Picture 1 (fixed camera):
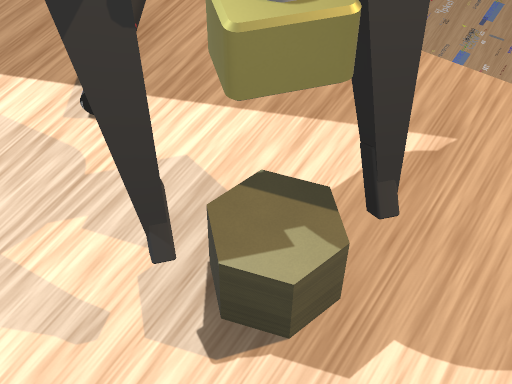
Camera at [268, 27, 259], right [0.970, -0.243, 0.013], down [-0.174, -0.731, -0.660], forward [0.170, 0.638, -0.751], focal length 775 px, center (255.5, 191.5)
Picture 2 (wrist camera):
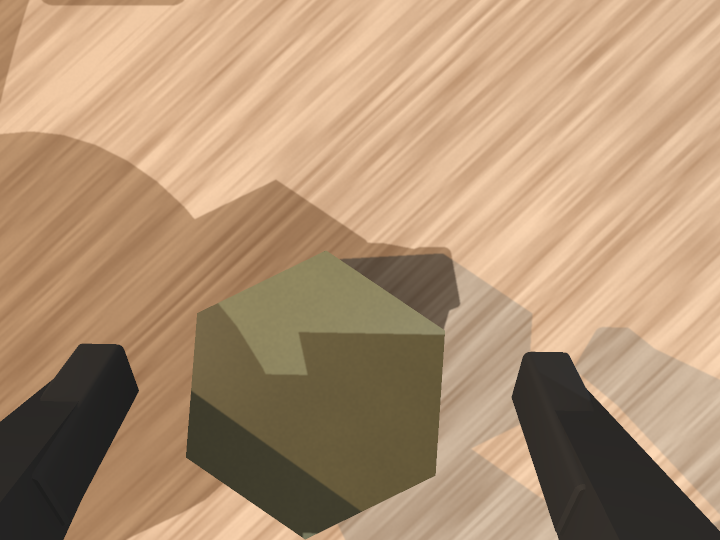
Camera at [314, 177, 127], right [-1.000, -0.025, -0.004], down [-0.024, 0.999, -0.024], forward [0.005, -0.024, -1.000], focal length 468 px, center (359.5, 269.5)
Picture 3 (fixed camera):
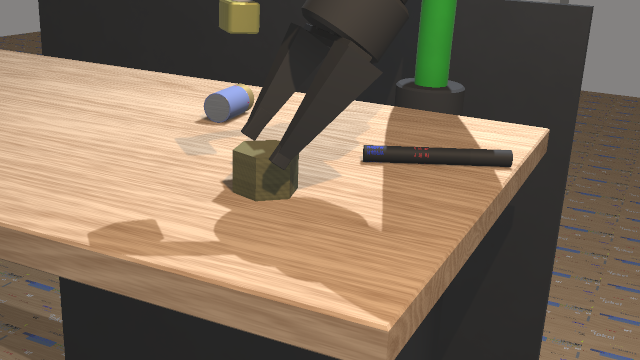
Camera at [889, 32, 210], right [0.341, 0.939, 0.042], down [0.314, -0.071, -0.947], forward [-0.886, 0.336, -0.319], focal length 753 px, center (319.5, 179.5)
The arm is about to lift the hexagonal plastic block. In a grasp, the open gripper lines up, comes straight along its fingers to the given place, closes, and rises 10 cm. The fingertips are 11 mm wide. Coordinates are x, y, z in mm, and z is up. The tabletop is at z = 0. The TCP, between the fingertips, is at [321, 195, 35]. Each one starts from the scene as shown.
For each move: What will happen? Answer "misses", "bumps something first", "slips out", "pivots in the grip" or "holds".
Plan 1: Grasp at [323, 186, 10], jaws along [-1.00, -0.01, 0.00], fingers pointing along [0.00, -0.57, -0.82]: holds
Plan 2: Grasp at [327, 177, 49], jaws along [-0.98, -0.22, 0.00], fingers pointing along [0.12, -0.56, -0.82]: misses
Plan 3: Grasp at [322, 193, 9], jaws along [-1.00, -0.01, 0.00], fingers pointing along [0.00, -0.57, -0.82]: holds
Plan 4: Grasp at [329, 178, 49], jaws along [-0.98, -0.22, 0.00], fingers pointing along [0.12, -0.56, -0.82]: misses
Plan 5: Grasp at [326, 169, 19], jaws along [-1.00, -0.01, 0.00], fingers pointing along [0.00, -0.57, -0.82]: holds
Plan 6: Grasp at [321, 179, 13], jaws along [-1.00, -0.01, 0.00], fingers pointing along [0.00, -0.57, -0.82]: holds
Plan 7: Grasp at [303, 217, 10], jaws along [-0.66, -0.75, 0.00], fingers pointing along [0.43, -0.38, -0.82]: slips out
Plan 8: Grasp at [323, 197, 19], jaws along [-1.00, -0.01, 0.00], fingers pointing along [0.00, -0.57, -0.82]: holds
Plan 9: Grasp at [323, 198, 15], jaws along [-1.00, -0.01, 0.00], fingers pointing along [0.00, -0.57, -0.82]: holds
